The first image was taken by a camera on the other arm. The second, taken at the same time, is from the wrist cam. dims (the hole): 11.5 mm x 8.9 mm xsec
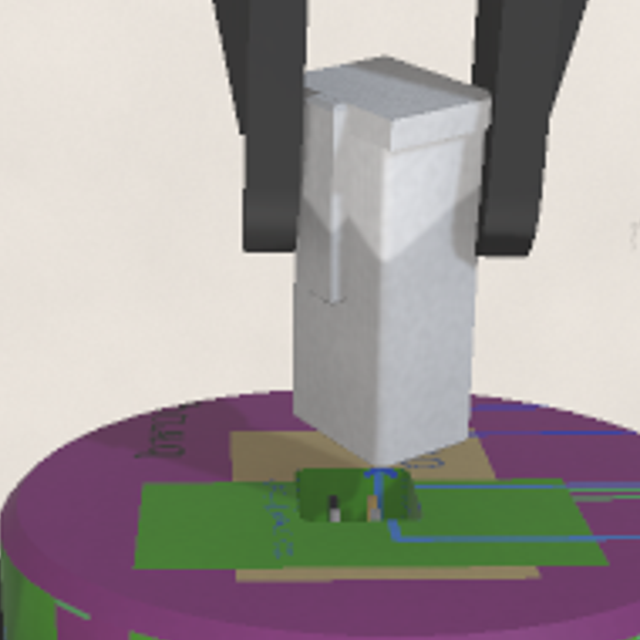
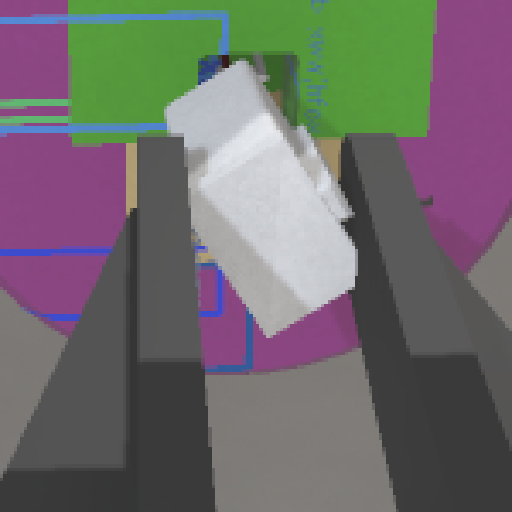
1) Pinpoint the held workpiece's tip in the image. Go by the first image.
[379, 427]

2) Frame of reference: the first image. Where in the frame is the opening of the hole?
[356, 493]

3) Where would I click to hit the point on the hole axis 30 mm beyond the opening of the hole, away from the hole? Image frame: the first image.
[362, 89]

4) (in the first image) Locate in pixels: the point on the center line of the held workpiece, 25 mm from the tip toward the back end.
[388, 96]

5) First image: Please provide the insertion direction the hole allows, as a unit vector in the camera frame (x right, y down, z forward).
[0.03, 0.95, 0.32]

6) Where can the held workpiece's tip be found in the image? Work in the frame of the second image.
[236, 133]

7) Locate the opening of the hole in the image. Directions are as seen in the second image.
[247, 112]

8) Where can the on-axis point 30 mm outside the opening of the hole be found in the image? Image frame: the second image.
[291, 288]

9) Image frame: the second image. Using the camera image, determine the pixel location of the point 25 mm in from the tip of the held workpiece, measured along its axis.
[274, 236]

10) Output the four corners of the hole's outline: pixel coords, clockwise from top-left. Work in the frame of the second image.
[198, 54], [300, 51], [295, 168], [196, 170]

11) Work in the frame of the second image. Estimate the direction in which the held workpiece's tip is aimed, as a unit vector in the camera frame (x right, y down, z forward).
[0.00, -0.27, 0.96]

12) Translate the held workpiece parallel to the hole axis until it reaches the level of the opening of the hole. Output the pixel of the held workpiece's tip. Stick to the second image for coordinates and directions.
[230, 106]

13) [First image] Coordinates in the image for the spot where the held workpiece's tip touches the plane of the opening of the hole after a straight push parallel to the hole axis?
[377, 496]

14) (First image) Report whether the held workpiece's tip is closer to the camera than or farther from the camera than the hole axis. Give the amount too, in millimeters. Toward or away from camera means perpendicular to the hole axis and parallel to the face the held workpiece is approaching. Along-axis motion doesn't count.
closer, 0.4 mm

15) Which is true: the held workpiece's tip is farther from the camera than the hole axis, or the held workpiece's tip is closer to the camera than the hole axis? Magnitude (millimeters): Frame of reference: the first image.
closer, 0.4 mm

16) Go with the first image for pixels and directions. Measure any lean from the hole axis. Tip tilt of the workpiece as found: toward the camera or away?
As found, the tip is tilted 8.9° away from the camera.

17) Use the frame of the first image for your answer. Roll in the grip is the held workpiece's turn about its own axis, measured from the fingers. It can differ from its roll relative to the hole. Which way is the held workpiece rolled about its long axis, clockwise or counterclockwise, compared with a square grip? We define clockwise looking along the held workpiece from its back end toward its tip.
counterclockwise

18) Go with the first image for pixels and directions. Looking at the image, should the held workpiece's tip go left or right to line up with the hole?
left

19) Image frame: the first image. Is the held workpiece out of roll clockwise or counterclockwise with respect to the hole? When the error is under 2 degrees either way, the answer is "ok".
counterclockwise

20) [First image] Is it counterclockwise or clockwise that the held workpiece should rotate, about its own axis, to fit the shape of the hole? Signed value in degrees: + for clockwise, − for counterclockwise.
31.9

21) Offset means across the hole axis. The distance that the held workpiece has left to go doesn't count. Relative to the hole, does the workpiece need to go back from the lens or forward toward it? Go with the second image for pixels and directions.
Back from the lens, 0.9 mm.
